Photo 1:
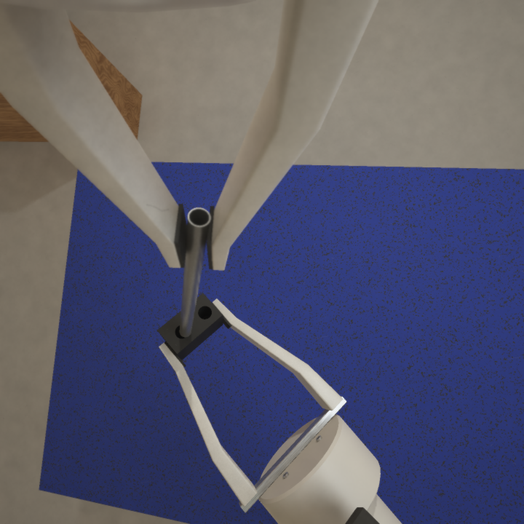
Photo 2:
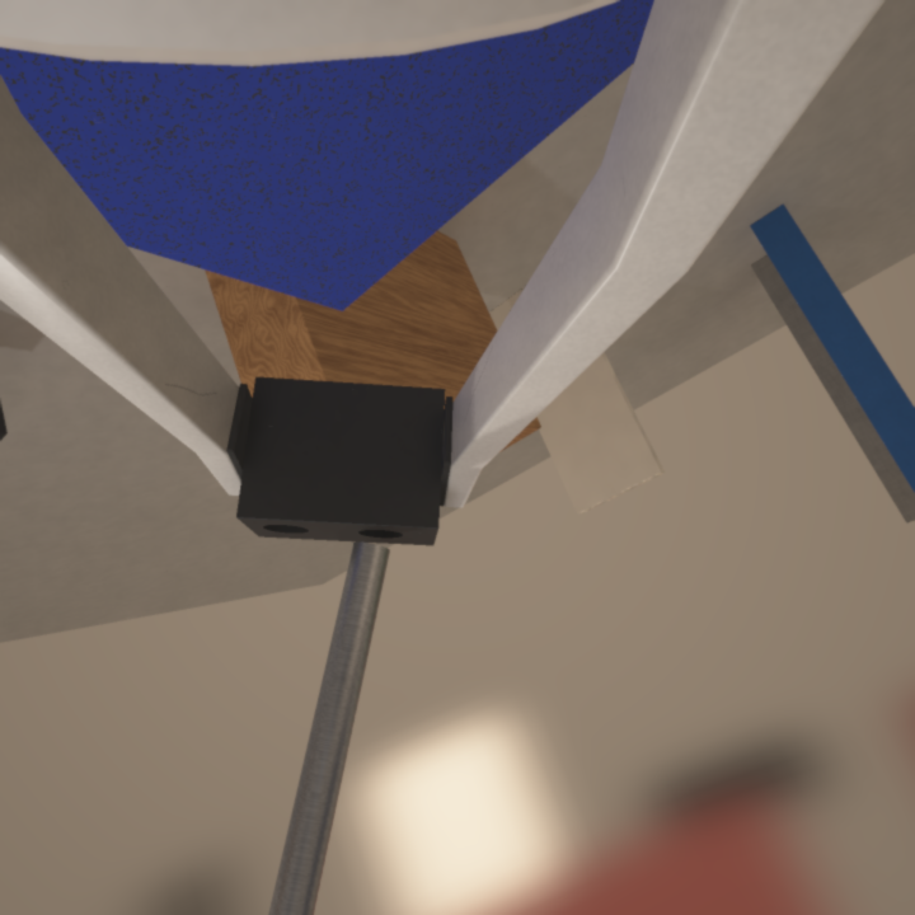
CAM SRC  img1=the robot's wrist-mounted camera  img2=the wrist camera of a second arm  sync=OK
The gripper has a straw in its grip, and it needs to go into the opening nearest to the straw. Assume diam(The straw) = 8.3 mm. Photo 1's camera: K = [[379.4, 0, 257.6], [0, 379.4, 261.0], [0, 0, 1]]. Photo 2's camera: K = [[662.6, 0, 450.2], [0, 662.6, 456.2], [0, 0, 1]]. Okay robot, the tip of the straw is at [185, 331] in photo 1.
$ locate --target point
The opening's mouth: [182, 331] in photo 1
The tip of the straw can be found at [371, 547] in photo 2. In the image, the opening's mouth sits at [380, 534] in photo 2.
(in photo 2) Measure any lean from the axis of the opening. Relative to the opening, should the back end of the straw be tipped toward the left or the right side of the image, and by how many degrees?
Toward the right side, 8.0 degrees
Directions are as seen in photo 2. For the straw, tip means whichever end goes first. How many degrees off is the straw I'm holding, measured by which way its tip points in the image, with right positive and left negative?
8.0°
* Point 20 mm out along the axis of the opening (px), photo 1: [179, 325]
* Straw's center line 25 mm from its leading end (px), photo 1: [186, 320]
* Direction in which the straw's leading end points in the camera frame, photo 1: [-0.20, 0.44, 0.88]
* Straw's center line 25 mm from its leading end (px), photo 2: [346, 663]
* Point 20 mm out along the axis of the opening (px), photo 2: [374, 624]
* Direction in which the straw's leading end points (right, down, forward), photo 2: [0.17, -0.93, 0.33]
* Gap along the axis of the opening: 3 mm
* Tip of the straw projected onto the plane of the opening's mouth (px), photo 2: [373, 531]
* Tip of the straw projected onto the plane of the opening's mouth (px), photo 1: [185, 332]
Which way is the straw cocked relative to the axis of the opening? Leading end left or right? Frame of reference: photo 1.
Left
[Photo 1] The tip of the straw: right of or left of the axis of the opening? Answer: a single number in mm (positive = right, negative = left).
+3
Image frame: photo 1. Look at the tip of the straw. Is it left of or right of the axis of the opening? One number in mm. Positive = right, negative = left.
+3
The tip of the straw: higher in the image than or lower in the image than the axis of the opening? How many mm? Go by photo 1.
0 mm
